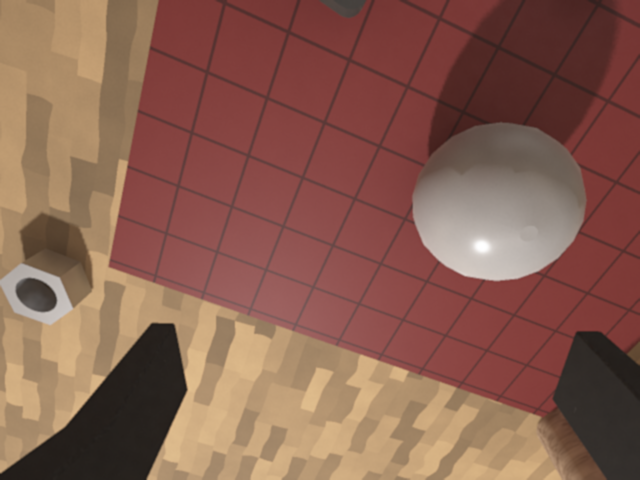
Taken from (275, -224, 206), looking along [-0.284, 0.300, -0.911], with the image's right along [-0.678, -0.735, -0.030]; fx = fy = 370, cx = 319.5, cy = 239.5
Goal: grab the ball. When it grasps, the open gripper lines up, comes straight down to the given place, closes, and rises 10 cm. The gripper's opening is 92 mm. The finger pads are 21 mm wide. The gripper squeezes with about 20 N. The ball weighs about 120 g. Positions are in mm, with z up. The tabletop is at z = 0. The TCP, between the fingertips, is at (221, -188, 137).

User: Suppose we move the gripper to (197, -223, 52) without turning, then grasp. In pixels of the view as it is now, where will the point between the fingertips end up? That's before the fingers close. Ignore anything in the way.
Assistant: (448, 217)

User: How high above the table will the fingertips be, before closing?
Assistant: 52 mm

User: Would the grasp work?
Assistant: No

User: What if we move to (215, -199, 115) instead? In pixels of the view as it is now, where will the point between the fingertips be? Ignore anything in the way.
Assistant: (407, 303)

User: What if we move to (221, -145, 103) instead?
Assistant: (269, 356)
